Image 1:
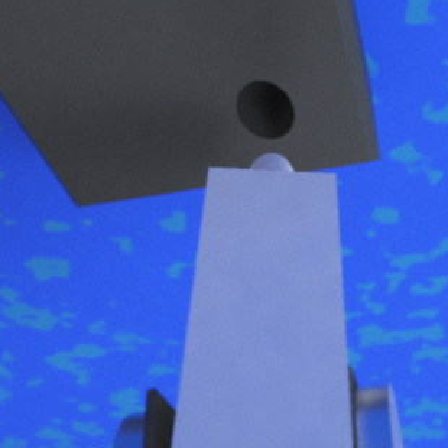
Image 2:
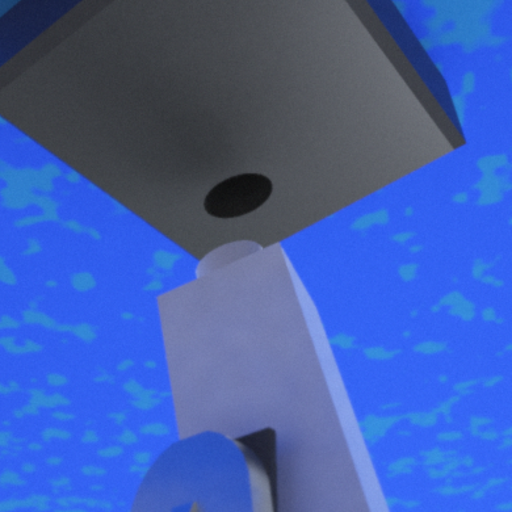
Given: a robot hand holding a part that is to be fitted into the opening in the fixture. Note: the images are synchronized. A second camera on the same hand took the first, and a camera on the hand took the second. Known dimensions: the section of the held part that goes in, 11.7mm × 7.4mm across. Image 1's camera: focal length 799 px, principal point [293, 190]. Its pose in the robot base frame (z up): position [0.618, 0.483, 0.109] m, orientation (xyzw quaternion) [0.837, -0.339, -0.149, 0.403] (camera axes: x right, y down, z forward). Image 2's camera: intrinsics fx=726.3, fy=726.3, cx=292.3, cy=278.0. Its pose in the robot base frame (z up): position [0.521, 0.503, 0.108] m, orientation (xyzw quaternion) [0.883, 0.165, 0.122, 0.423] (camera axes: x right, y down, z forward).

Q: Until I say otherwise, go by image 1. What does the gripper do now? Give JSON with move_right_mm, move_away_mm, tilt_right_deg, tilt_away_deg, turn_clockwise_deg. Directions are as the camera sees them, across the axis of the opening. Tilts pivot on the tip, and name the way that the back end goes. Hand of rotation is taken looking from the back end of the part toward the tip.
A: {"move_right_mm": -0.7, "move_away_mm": -2.4, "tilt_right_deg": 2, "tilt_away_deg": 11, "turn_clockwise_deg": -16}
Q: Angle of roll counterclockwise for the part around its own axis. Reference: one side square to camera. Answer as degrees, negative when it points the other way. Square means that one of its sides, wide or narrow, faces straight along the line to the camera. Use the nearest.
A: -1
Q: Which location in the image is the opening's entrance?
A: [265, 111]
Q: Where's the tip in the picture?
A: [270, 182]
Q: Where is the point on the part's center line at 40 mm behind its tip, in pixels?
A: [262, 405]
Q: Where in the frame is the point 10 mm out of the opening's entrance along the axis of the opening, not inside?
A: [265, 158]
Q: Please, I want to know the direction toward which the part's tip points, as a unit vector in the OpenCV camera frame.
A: [0.00, -0.64, 0.77]
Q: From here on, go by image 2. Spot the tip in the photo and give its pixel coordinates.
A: [228, 259]
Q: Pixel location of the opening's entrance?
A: [237, 196]
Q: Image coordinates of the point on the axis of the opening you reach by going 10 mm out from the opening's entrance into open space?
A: [239, 240]
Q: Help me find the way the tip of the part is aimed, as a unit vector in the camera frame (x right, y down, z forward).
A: [-0.24, -0.70, 0.67]
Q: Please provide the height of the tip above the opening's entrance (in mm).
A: 12.7 mm
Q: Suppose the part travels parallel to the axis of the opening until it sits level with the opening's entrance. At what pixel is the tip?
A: [227, 203]
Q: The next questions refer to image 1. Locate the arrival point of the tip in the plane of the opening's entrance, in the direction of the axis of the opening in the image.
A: [270, 121]
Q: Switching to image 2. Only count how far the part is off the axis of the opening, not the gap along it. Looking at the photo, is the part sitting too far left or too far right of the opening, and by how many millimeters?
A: Too far left, 1.9 mm
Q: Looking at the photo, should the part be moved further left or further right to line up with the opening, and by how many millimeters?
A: Further right, 1.9 mm
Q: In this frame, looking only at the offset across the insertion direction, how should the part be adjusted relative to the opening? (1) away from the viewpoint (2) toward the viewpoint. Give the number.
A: 2
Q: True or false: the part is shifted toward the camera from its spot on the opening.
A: False
